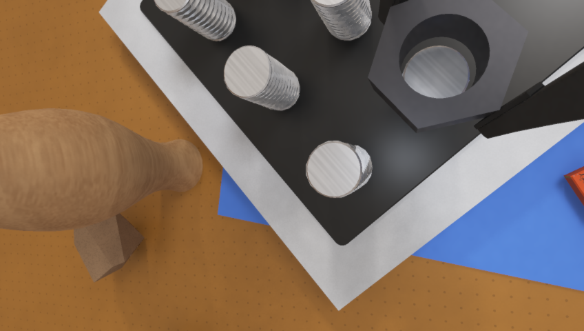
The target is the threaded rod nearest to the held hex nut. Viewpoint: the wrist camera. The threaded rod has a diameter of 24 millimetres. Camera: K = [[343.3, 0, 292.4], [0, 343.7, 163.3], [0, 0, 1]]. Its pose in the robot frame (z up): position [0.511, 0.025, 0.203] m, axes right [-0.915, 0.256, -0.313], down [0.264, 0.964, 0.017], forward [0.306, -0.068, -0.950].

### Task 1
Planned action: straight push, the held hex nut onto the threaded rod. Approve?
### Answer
Yes. It's lined up and straight, so guide it straight on.
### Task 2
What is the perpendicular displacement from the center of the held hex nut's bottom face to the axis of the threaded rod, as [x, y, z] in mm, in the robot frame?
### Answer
[0.0, 0.0, 0.0]
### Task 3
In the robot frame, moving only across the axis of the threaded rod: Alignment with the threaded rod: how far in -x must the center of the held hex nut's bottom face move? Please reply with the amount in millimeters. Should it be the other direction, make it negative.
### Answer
0
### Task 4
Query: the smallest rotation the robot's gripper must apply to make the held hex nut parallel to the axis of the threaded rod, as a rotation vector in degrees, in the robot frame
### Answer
[0, 0, 0]
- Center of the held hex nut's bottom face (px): (436, 72)
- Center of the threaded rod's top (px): (435, 76)
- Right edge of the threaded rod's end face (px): (467, 74)
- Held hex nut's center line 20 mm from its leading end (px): (442, 56)
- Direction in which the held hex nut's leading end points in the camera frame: [0.32, -0.02, 0.95]
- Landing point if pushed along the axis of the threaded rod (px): (435, 76)
